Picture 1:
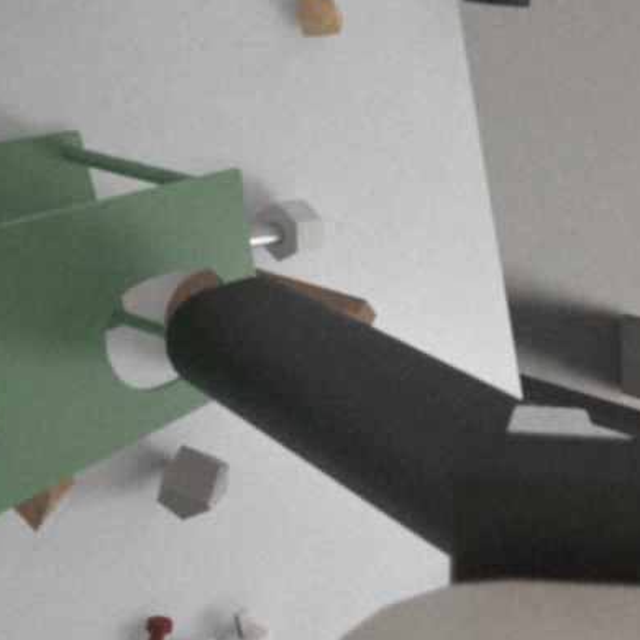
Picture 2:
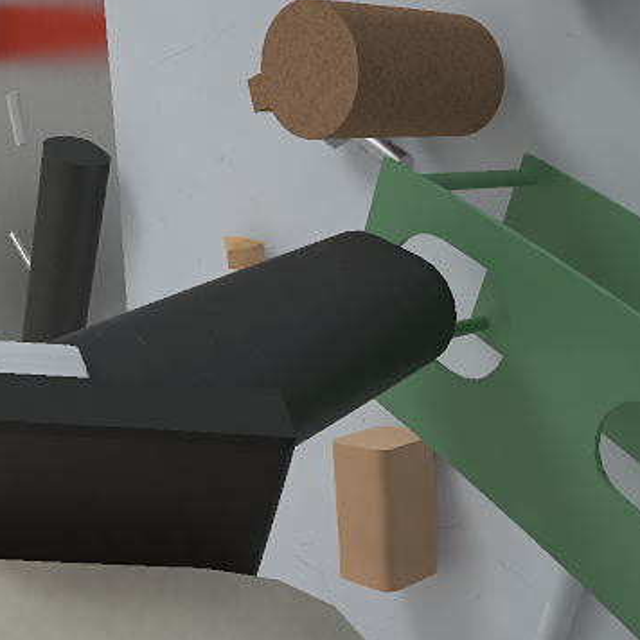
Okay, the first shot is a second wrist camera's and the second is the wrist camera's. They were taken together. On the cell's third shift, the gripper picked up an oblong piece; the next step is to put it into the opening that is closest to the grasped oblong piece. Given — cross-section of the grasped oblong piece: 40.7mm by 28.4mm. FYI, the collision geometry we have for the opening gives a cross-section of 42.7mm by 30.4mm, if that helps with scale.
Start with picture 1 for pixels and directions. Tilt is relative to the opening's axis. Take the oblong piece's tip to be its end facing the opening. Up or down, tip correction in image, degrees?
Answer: Down 7.7°
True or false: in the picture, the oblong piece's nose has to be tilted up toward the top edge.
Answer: False
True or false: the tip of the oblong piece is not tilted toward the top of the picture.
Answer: False
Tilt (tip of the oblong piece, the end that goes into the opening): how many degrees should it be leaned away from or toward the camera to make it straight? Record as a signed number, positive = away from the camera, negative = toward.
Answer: -11.8°
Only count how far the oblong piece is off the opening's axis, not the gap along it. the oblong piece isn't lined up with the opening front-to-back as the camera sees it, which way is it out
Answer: back, away from the camera
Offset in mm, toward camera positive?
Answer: -6.4 mm
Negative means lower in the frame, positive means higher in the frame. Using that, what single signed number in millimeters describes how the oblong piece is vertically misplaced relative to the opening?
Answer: +4.4 mm
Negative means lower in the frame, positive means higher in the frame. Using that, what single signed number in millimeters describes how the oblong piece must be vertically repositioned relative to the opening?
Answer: -4.4 mm
